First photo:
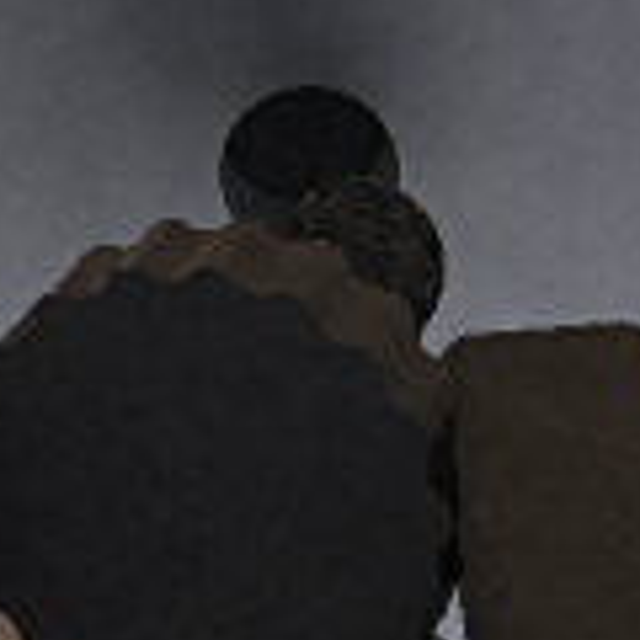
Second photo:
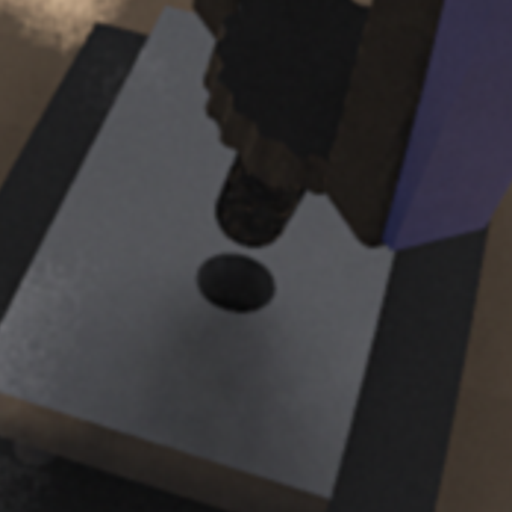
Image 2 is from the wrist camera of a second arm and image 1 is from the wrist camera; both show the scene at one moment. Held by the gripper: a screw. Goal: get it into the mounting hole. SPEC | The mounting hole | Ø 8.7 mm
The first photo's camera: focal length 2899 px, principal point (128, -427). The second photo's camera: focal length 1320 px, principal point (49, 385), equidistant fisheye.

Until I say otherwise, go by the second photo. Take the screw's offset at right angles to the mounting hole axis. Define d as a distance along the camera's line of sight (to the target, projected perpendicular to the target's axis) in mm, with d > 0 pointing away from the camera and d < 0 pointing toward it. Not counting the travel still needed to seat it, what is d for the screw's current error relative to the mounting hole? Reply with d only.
2.4

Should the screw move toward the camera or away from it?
toward

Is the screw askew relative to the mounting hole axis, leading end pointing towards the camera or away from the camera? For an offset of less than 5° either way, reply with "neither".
away

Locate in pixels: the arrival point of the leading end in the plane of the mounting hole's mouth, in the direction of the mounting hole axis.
(238, 266)

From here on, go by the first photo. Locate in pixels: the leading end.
(364, 256)

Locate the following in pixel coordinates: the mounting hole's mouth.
(309, 172)

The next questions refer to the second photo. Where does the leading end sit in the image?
(249, 216)

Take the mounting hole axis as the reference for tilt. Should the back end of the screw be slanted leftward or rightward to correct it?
It should be slanted leftward.

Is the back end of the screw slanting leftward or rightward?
It slants rightward.

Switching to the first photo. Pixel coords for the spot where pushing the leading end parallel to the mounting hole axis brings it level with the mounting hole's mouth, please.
(354, 194)

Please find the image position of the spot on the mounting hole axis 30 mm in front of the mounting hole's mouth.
(344, 459)

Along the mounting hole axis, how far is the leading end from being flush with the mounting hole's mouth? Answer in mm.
7.6 mm

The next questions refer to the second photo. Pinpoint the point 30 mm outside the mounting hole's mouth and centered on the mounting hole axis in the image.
(285, 62)

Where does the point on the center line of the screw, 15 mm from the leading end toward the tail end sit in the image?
(286, 141)

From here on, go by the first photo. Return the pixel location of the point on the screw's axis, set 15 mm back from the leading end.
(280, 385)

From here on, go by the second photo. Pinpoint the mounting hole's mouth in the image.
(236, 282)

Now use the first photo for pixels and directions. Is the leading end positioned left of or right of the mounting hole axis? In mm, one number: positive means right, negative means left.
+2.0

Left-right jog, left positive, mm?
2.0 mm
